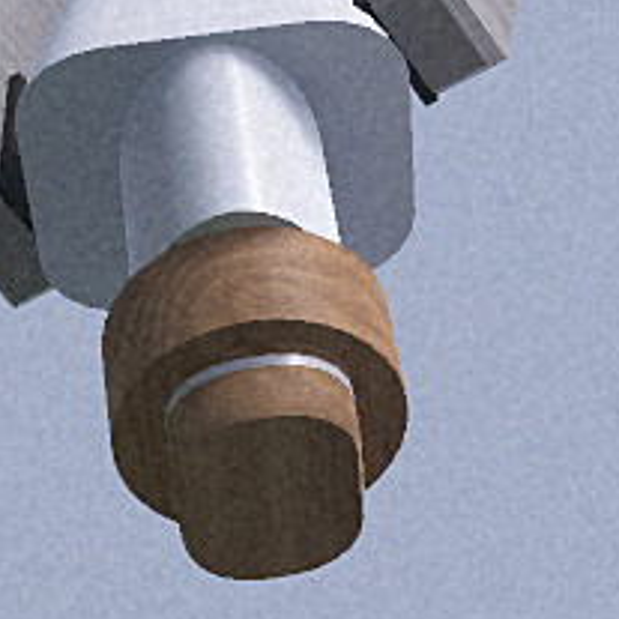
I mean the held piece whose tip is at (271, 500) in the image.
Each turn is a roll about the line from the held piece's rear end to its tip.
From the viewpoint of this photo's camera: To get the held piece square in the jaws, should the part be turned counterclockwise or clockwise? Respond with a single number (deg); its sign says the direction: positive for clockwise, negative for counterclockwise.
-28

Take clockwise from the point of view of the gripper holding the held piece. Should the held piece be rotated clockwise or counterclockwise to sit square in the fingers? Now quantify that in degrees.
clockwise, 28°

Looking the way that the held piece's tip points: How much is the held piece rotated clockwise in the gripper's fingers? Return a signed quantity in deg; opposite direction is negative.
-28

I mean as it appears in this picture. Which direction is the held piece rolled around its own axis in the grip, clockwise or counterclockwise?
clockwise
